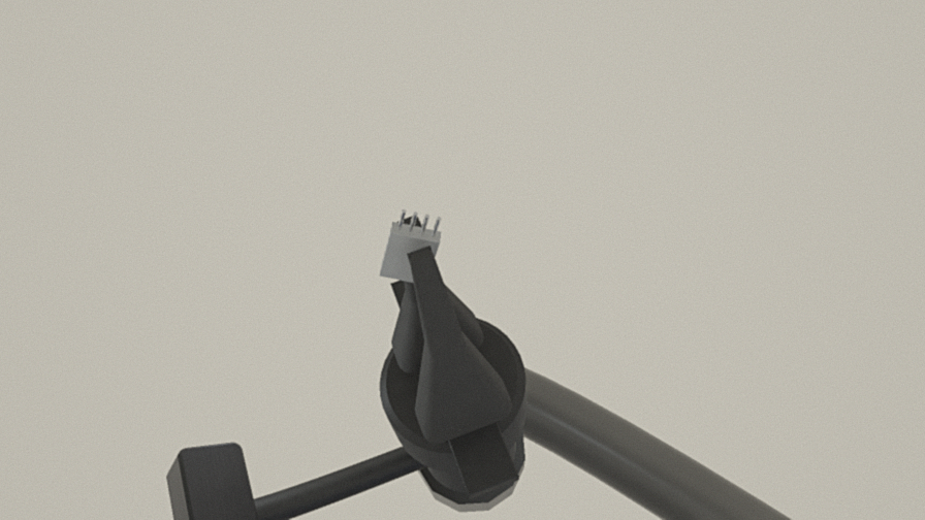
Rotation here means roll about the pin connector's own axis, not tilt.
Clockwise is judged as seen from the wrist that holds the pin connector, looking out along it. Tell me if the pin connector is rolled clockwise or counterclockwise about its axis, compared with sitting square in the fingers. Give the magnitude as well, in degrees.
Counterclockwise, 25°

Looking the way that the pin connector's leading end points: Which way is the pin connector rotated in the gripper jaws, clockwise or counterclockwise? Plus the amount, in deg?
Counterclockwise, 25°

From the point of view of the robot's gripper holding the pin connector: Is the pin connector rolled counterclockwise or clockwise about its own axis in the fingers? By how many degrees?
Counterclockwise, 25°
